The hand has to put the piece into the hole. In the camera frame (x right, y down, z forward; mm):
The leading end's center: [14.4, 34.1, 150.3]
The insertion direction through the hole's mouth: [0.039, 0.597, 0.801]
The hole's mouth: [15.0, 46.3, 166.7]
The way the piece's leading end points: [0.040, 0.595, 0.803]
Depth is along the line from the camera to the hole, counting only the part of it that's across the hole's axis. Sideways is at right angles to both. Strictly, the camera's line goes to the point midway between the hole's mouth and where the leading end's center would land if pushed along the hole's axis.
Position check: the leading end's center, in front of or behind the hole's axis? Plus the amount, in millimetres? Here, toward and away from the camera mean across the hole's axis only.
0 mm
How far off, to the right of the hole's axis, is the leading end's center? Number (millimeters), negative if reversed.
0
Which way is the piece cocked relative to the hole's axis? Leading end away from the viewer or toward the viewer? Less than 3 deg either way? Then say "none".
none
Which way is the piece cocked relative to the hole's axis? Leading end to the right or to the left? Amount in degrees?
0 deg
